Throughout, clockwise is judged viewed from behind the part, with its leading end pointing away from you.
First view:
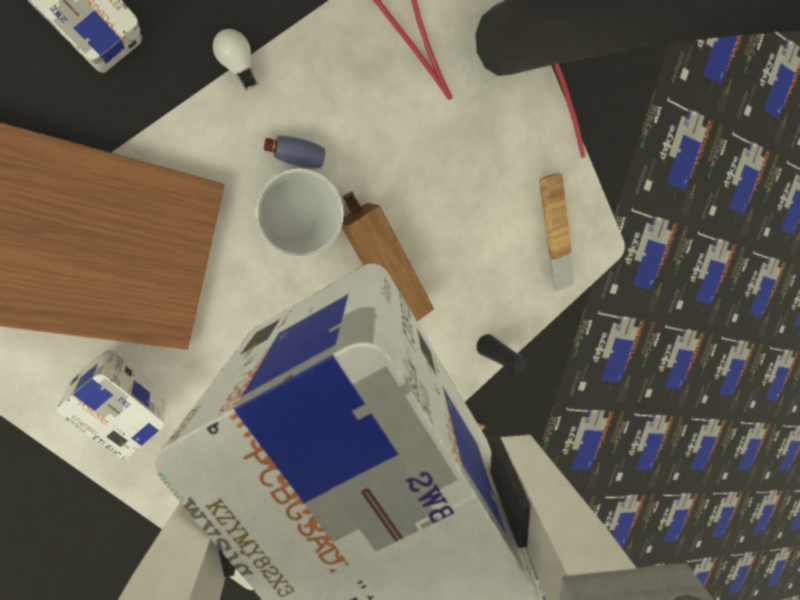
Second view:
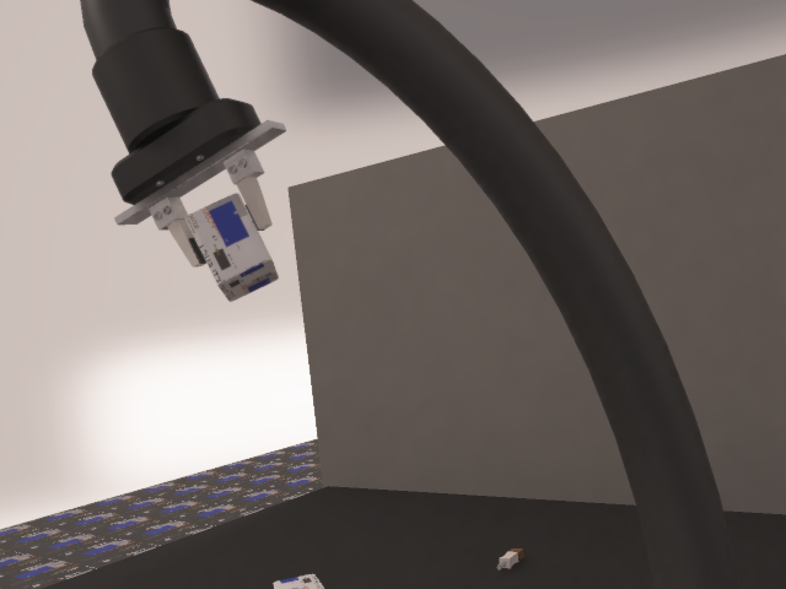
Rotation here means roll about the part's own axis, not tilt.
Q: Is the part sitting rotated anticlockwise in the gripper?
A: yes
